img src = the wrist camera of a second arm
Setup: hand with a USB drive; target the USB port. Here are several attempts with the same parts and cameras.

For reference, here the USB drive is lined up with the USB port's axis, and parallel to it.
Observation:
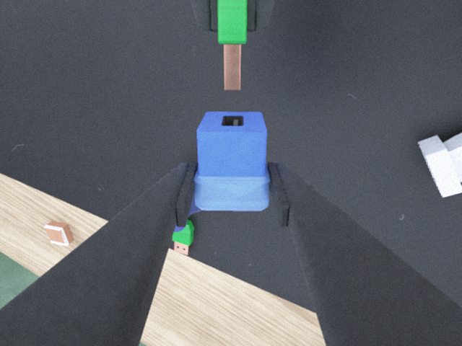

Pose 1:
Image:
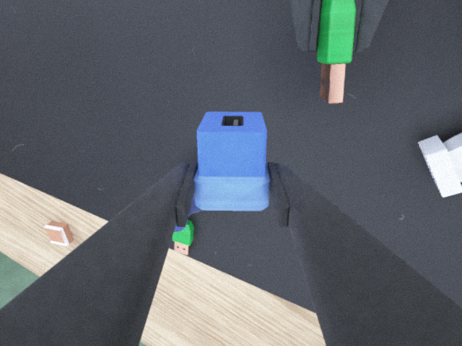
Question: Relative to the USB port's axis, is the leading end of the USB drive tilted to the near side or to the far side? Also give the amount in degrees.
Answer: 1° to the far side
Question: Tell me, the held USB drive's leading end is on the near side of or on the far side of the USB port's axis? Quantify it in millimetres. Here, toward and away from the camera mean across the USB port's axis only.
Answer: 16.2 mm to the far side
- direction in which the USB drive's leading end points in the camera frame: [0.06, 0.92, 0.39]

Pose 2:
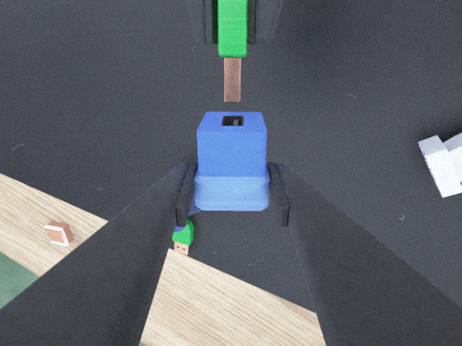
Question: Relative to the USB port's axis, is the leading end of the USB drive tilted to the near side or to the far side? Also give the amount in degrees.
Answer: 0°
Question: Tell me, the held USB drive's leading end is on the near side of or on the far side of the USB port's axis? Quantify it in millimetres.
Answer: 0.1 mm to the near side
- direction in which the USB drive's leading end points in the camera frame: [0.00, 0.92, 0.39]

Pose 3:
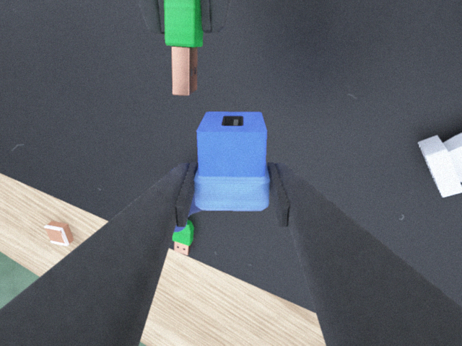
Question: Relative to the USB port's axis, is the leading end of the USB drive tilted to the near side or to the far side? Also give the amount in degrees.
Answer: 1° to the far side
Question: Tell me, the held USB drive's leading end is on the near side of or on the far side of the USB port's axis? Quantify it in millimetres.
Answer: 3.7 mm to the near side
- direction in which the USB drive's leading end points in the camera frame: [-0.06, 0.92, 0.39]

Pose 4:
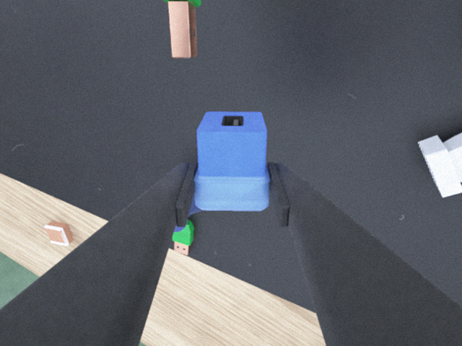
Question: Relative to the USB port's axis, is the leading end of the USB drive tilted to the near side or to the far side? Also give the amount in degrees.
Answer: 0°
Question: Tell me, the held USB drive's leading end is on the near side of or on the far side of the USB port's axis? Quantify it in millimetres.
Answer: 8.5 mm to the near side
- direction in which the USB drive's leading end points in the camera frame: [0.00, 0.92, 0.39]

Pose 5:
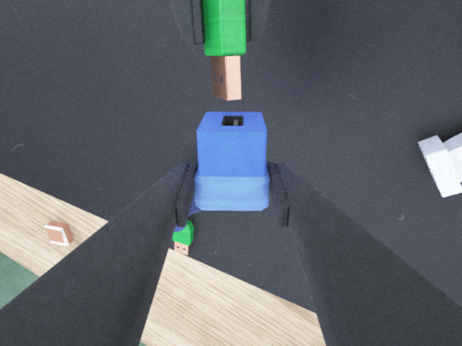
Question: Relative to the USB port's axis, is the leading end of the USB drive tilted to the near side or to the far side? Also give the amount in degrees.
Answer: 0°
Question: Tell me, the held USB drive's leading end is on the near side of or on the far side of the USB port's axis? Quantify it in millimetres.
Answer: 0.4 mm to the far side
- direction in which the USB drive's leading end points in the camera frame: [0.04, 0.92, 0.38]

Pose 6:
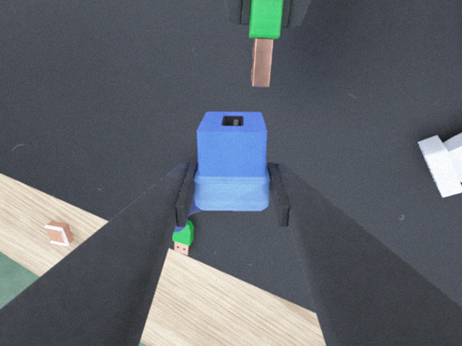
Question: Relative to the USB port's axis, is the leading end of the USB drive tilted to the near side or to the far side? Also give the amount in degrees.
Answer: 0°
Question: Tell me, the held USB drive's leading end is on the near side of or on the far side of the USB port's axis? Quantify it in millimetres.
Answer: 3.1 mm to the near side
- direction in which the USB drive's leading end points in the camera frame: [-0.05, 0.92, 0.39]

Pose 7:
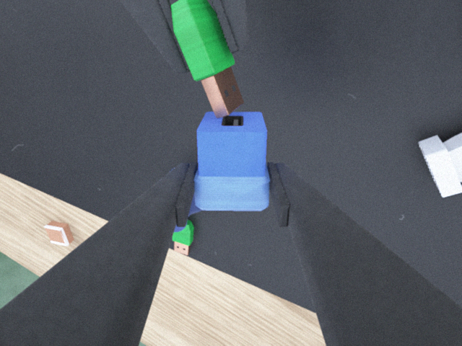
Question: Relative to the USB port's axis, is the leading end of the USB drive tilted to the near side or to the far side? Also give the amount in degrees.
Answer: 0°
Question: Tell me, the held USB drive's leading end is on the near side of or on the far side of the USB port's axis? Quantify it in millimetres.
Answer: 1.7 mm to the far side
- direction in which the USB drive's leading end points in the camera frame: [0.36, 0.86, 0.36]
